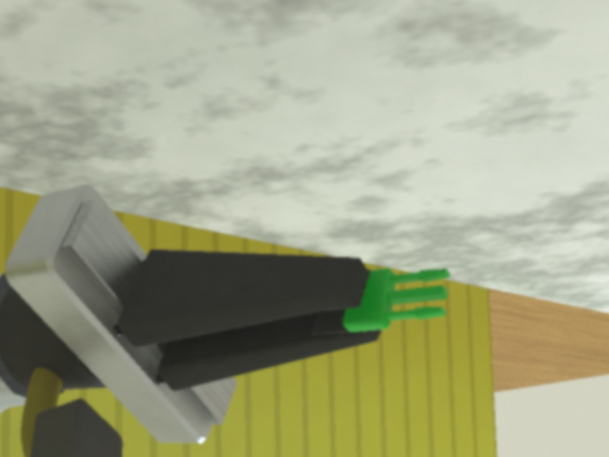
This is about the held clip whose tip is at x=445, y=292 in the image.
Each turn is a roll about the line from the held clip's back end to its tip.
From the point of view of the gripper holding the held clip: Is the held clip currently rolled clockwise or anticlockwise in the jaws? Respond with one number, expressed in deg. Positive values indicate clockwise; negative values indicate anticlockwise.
16

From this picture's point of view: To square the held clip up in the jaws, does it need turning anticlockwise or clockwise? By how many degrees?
16° clockwise

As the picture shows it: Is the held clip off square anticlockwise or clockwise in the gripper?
anticlockwise
